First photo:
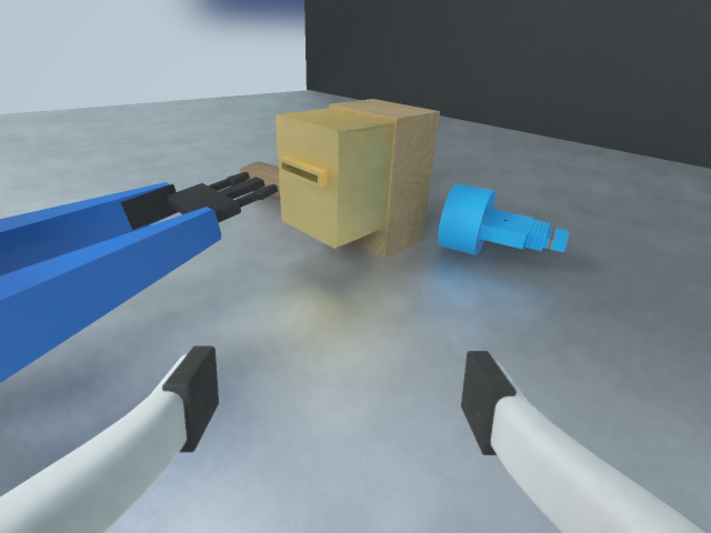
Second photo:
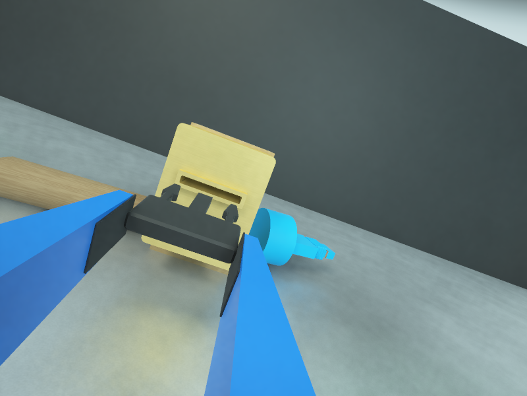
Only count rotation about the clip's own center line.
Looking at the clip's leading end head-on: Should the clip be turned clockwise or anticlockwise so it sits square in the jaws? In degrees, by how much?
0.0°
